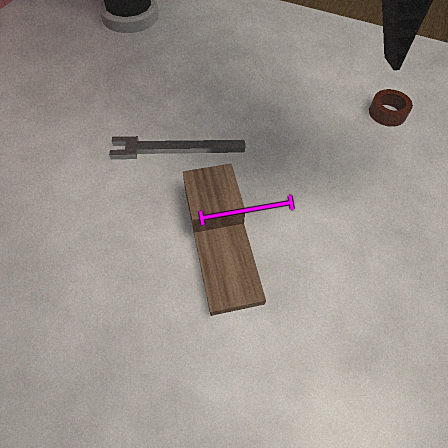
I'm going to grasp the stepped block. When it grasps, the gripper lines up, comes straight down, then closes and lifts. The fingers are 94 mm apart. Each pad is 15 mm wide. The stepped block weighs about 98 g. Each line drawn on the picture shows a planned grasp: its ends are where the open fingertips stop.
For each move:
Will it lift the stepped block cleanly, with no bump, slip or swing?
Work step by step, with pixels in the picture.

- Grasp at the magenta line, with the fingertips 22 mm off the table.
Open fingertips: (201, 217) and (291, 202)
Way in: a finger hits the stepped block at (199, 204).
Answer: No
